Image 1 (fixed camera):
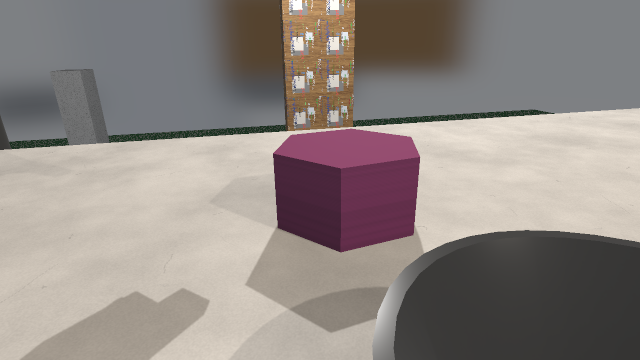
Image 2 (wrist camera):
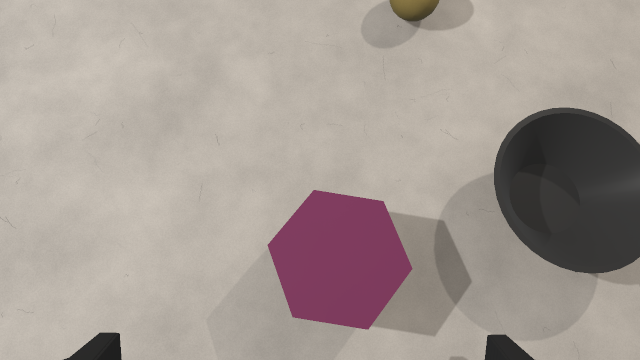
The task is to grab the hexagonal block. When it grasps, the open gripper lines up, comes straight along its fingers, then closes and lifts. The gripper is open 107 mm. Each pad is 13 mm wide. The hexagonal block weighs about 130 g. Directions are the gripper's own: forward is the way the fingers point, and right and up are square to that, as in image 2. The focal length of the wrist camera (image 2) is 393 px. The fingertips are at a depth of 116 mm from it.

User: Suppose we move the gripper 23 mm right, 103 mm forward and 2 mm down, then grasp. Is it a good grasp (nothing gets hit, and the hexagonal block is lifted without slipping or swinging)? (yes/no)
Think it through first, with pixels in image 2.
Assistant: Open fingertips: (252, 241) and (445, 243)
Their height above the table: 24 mm
Way in: clear.
The fingers overlap it by 19 mm from their tips.
Width at the pads: 73 mm
Once gripped, the pads press on it about 10° from head-on.
Weight: about 130 g
Center of mass: (337, 258)
The pads can hold that.
Answer: yes
